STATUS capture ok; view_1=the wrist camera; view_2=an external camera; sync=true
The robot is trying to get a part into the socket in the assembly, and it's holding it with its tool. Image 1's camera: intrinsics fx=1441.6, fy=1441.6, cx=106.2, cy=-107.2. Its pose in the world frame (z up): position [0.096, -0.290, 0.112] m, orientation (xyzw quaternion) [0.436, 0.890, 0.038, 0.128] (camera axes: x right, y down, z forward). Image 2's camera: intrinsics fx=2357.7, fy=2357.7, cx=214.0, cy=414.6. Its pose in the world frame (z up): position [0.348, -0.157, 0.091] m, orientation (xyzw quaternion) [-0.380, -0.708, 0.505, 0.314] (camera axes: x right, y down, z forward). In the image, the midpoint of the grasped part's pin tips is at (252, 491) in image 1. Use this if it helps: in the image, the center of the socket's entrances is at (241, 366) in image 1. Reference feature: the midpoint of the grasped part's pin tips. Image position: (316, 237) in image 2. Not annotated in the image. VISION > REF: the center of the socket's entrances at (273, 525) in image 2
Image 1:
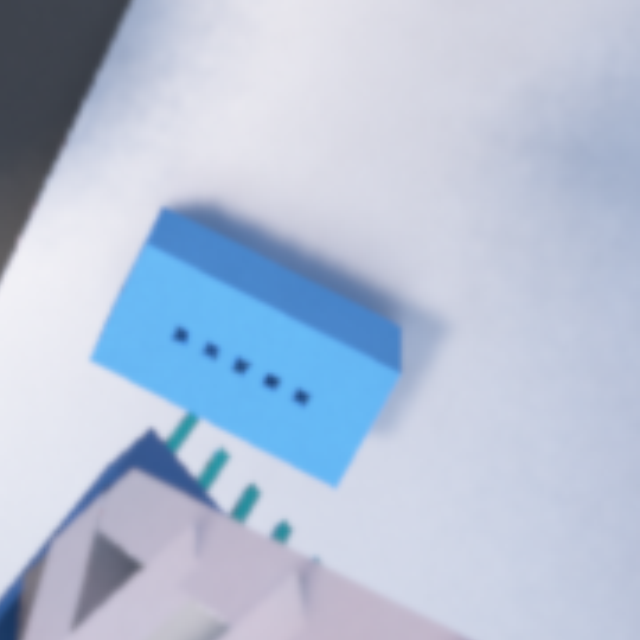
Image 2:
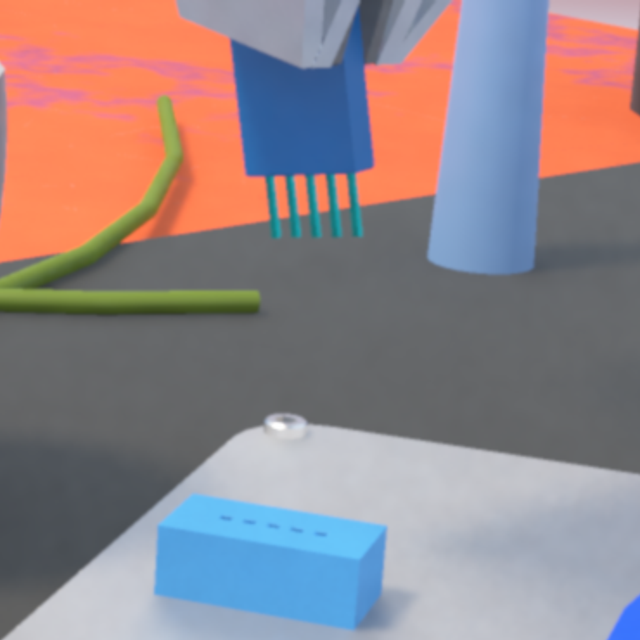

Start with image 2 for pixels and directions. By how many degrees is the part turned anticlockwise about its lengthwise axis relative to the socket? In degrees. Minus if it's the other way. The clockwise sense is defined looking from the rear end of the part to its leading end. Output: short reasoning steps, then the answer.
Across its leading end, its midline runs from (273, 237) to (360, 236)
Matched to the socket, that would run from (265, 240) to (367, 233)
So it's rolled about 19° clockwise
Final answer: -19
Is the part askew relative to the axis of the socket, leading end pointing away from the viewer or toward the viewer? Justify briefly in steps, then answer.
Leading end at (316, 237)
10 mm back along its center line: (305, 139)
If it were straight, that would be at (323, 140)
The difference has a component of 1.4 px away from the viewer
At about 1.77 px/mm, that's 1.4 / 1.77 = 0.8 mm
Its rear end leans asin(0.8 / 10) = 5° that way, so its leading end points toward the viewer
Final answer: Toward
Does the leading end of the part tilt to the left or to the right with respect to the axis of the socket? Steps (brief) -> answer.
Leading end at (316, 237)
10 mm back along its center line: (305, 139)
If it were straight, that would be at (323, 140)
The difference has a component of 17.8 px to the left
At about 9.89 px/mm, that's 17.8 / 9.89 = 1.8 mm
Its rear end leans asin(1.8 / 10) = 10° that way, so its leading end points to the right
Final answer: Right
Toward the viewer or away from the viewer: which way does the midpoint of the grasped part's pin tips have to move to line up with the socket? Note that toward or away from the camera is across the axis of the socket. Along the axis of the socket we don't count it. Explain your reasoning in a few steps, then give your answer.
Image 2: leading end at (316, 237), socket at (273, 525)
Image 1: leading end at (252, 491), socket at (241, 366)
Let g be the gap along the axis, d the offset away from image 2's camera, and s the offset to the right in image 2
s ≈ 2.2 mm
In image 2 it looks 29.7 mm out along the axis: 0.94 g + 0.34 d = 29.7
In image 1 it looks 6.3 mm out along the axis: 0.49 g - 0.87 d - 0.02 s = 6.3
Solving: g = 28.4 mm, d = 8.7 mm
Final answer: Toward
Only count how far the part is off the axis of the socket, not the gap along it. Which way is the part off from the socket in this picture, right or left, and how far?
Right, 2.2 mm
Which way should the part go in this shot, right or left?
It should go left.
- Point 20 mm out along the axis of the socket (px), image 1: (208, 524)
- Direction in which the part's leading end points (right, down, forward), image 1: [0.35, -0.07, 0.93]
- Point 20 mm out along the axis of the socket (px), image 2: (287, 336)
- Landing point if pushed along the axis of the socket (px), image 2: (296, 499)
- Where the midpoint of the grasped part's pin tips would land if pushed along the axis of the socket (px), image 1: (289, 271)
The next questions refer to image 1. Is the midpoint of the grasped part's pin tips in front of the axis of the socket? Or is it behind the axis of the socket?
In front
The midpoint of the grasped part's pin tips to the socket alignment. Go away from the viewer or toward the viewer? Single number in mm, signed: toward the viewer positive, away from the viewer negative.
-8.6
